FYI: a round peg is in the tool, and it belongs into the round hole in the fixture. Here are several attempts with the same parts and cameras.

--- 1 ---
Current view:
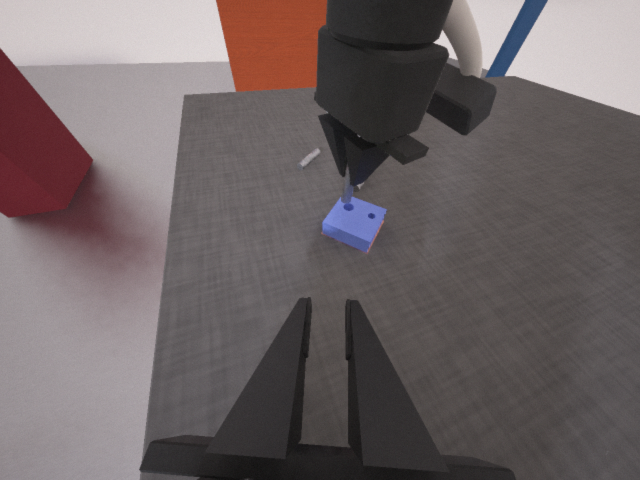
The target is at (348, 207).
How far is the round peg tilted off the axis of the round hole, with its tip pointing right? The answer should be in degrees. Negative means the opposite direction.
-2.3
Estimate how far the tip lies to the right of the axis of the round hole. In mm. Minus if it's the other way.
-3.8
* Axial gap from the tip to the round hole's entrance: 11.6 mm

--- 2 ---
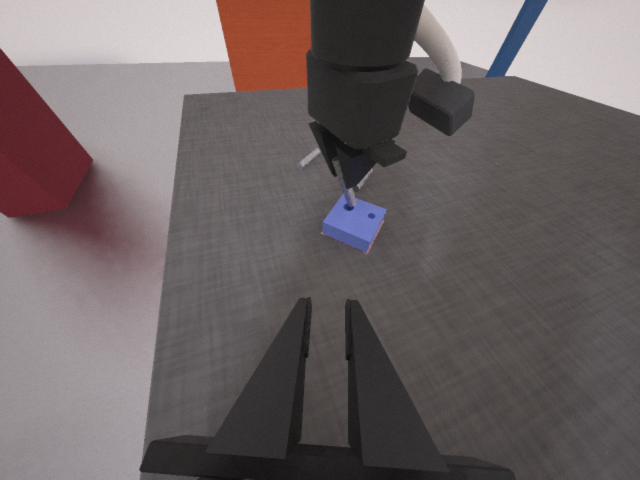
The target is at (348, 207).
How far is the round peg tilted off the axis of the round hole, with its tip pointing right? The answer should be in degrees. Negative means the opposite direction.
23.9
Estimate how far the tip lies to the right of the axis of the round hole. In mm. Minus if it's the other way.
3.0
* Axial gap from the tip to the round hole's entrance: 2.2 mm

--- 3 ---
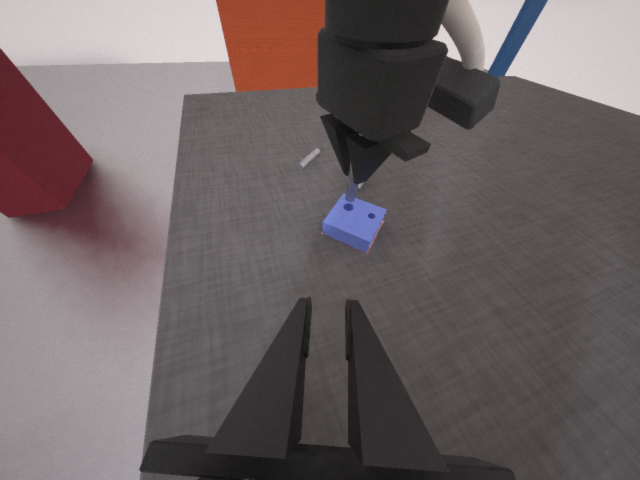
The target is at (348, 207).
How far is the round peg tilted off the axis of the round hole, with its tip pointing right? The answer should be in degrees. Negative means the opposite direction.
0.0
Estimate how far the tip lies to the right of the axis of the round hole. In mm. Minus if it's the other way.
0.0
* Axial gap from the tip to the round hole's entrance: 11.3 mm

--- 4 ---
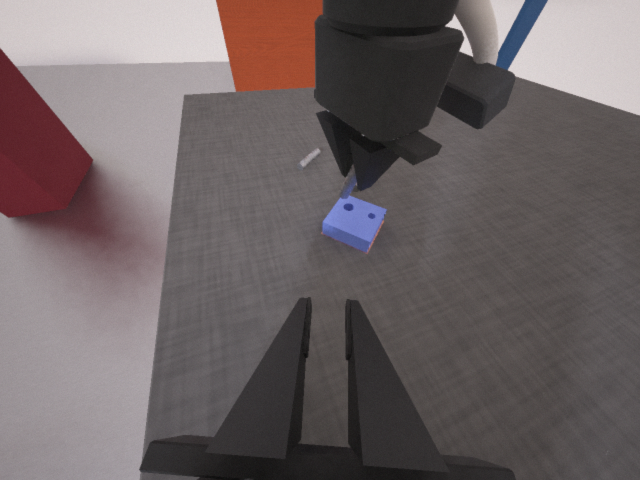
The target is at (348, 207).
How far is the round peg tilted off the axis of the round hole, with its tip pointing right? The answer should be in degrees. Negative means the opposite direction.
-12.6
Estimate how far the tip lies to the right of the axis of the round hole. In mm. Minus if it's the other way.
-6.5
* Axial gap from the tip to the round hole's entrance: 19.3 mm

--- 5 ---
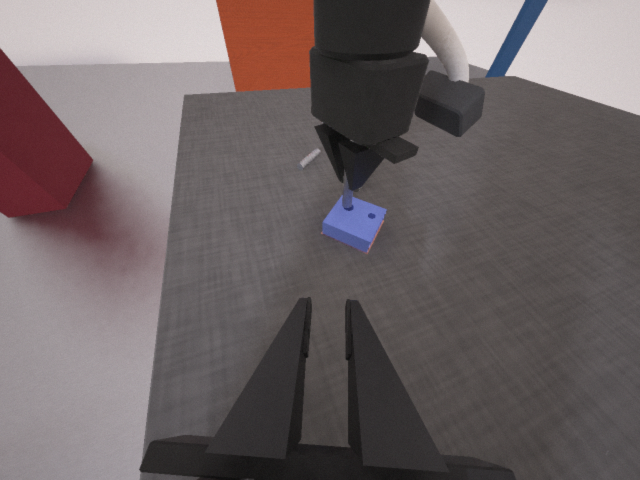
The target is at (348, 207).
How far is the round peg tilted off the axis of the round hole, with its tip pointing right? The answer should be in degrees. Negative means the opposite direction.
2.4
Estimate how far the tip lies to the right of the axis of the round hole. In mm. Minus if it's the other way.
-2.3
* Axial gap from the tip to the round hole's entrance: 4.3 mm

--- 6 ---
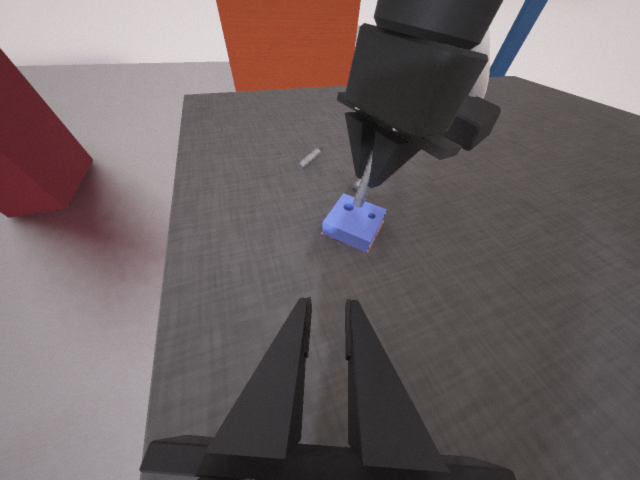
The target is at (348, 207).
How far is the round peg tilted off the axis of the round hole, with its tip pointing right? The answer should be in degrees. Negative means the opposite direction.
-7.7
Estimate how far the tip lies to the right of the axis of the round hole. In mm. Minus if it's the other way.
7.9
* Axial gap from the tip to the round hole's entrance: 12.5 mm

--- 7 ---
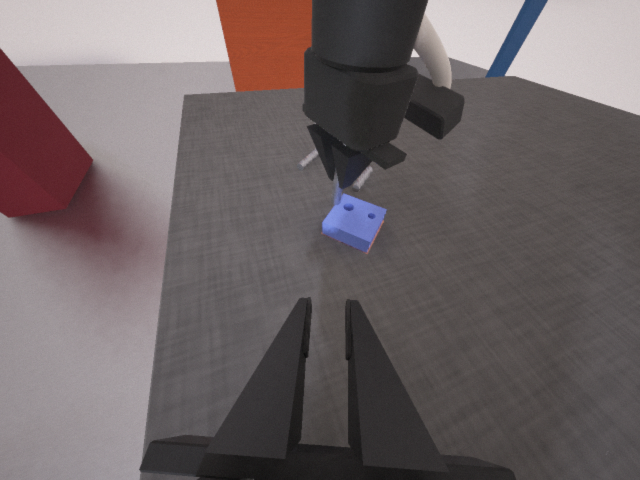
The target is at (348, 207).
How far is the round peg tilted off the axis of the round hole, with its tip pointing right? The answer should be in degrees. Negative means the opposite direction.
-2.6
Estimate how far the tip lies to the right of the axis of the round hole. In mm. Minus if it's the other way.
-13.6
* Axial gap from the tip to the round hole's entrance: 0.4 mm

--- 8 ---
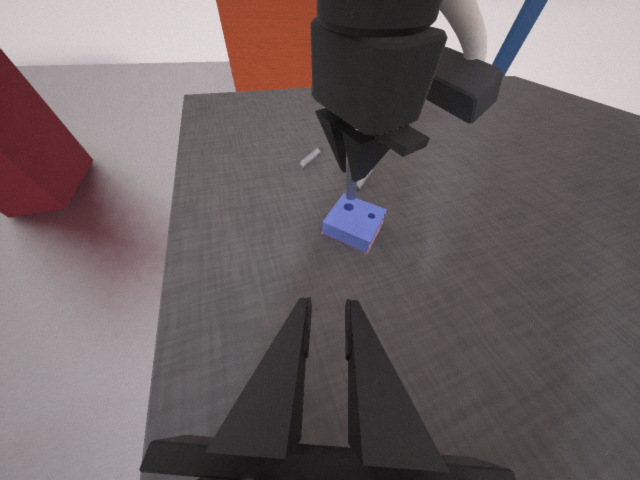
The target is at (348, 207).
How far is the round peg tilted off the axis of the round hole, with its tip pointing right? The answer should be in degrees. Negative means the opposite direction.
5.7
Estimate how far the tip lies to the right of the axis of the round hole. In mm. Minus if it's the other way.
0.4
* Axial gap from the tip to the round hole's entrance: 16.1 mm
